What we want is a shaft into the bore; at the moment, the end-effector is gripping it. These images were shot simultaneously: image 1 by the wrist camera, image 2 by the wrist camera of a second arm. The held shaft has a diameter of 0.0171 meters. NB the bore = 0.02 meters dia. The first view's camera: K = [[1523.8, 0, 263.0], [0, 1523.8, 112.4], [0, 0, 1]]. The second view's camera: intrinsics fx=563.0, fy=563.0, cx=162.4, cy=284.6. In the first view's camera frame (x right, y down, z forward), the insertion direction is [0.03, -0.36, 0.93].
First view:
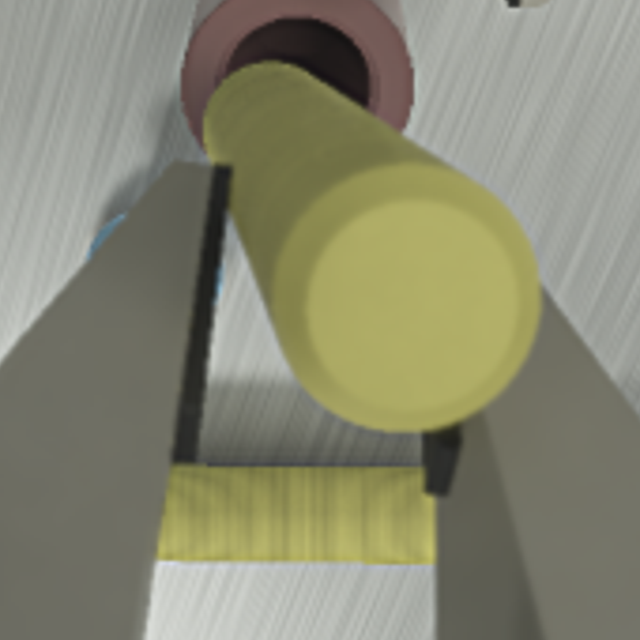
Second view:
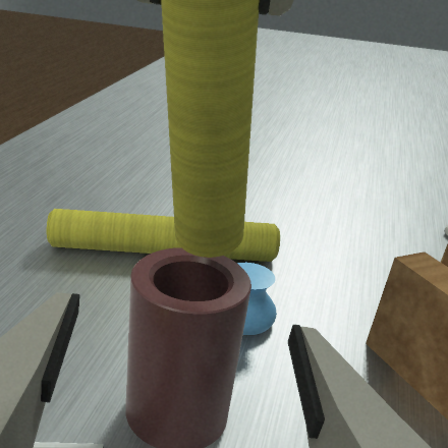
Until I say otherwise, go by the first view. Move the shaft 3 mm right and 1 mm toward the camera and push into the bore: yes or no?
No. Tilt the shaft's rear end 6° left and 16° away from the camera, pivoting on its leading end. Then make that move, and push it straight in.
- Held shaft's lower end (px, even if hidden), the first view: [268, 127]
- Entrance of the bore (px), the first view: [297, 89]
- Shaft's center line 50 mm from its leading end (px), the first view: [314, 184]
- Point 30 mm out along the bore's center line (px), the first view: [294, 180]
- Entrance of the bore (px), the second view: [191, 276]
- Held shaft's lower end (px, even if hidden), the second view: [209, 238]
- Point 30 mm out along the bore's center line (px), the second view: [203, 168]
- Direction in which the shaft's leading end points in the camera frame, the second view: [0.06, 0.66, 0.75]
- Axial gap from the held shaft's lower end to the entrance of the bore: 11 mm
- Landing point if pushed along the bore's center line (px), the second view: [204, 275]
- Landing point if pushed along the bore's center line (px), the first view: [270, 96]
